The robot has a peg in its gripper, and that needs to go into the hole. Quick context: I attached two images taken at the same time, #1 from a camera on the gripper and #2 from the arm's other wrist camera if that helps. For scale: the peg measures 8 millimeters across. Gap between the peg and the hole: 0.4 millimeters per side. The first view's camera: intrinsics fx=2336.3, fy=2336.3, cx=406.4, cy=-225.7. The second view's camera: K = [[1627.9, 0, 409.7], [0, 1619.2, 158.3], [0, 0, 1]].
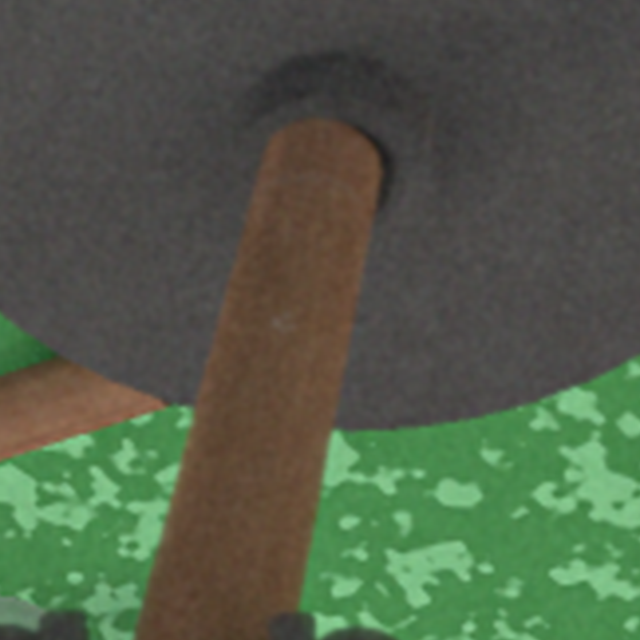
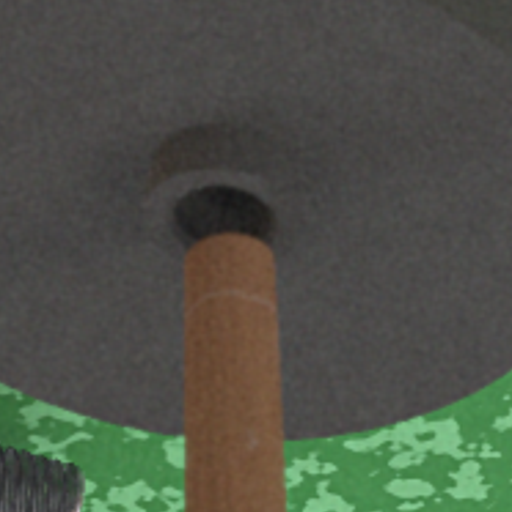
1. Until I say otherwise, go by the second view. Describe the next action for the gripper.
Tilt the peg's back end 6° to the left, pivoting on its tip. Shift the peg 1 mm to the left and 3 mm toward the viewer. Then push it straight in.

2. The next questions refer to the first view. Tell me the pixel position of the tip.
(321, 168)

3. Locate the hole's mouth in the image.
(331, 181)

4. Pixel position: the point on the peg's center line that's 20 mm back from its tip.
(277, 361)

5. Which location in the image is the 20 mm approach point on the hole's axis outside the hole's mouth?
(325, 374)

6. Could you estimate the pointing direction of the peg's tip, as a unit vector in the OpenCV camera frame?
[0.10, -0.42, 0.90]

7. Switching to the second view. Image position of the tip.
(229, 263)

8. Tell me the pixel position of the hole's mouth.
(222, 222)

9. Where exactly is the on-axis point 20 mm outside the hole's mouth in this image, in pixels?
(198, 410)

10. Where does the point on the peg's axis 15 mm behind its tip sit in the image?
(232, 403)

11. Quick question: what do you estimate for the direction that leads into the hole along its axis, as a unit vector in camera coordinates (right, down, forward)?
[0.02, -0.73, 0.68]

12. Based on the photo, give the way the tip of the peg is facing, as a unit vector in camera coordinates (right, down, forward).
[-0.09, -0.74, 0.67]

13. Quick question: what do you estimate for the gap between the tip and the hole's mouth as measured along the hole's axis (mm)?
2

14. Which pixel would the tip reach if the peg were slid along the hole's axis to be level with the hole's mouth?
(231, 242)

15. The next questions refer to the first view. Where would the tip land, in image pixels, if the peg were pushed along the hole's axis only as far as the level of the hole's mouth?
(322, 148)
